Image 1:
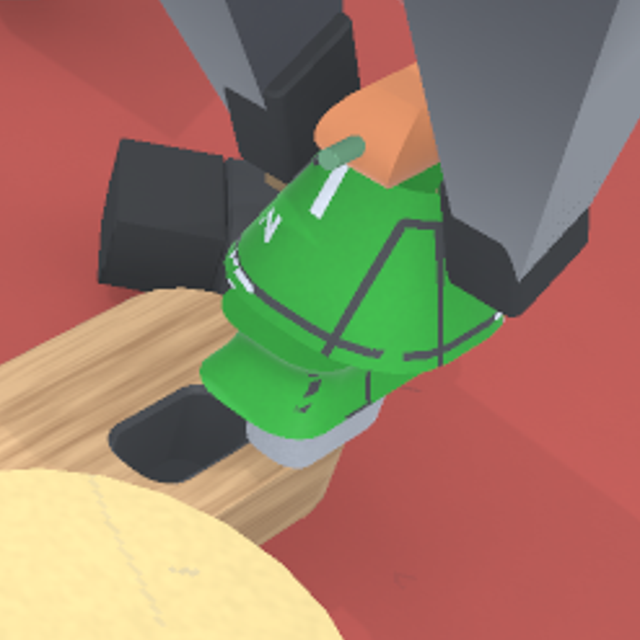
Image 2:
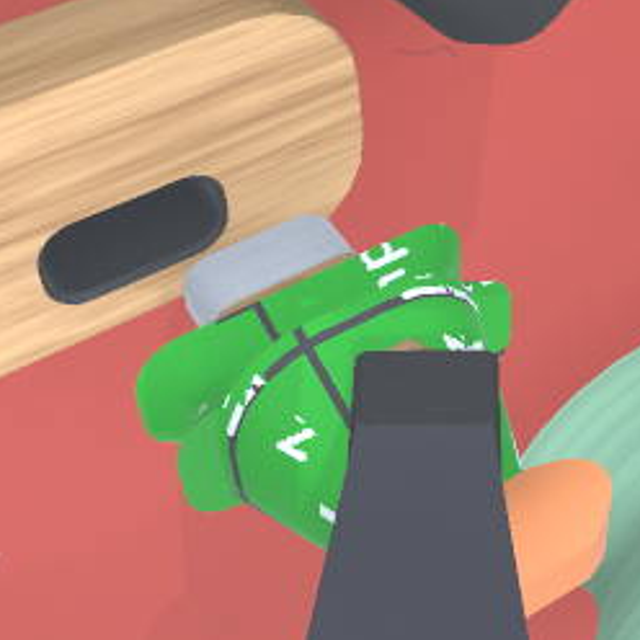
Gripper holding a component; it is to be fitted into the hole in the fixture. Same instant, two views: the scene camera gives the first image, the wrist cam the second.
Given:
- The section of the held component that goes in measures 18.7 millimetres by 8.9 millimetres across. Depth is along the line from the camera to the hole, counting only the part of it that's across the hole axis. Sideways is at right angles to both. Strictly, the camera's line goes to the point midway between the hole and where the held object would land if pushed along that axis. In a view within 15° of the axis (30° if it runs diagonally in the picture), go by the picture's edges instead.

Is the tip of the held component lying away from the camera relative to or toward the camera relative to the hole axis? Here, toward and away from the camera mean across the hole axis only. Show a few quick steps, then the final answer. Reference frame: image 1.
Image 1: tip at (309, 426), hole at (184, 432)
Image 2: tip at (257, 262), hole at (136, 240)
Let g be the gap along the axis, d the offset away from image 1's camera, and s the offset to the right in image 1
s ≈ 13.5 mm
In image 1 it looks 5.5 mm out along the axis: 0.77 g + 0.64 d - 0.02 s = 5.5
In image 2 it looks 9.9 mm across the axis (right is positive): 0.98 d + 0.22 s = 9.9
Solving: g = 1.6 mm, d = 7.1 mm
=> away

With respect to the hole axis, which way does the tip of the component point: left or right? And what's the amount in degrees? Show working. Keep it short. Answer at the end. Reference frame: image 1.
Tip at (309, 426)
30 mm back along its center line: (381, 235)
If it were straight, that would be at (381, 235)
The difference has a component of 0.0 px left
At about 9.43 px/mm, that's 0.0 / 9.43 = 0.0 mm
Its rear end leans asin(0.0 / 30) = 0° that way
=> 0 deg

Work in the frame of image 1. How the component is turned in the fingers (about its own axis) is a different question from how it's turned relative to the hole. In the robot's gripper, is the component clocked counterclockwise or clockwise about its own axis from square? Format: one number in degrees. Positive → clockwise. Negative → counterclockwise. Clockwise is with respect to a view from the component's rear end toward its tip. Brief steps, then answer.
Across its tip, its midline runs from (281, 407) to (338, 447)
Square in the fingers, that would run from (281, 407) to (338, 447)
So it's rolled about 0°
=> 0

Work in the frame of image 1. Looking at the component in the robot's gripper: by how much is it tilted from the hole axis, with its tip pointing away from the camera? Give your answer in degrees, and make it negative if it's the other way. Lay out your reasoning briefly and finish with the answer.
Tip at (309, 426)
30 mm back along its center line: (381, 235)
If it were straight, that would be at (381, 235)
The difference has a component of 0.0 px toward the camera
At about 4.71 px/mm, that's 0.0 / 4.71 = 0.0 mm
Its rear end leans asin(0.0 / 30) = 0° that way
=> 0
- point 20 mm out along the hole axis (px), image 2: (216, 360)
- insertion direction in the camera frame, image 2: [-0.54, -0.56, 0.63]
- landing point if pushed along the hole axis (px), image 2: (250, 253)
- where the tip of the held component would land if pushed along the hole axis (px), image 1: (305, 437)
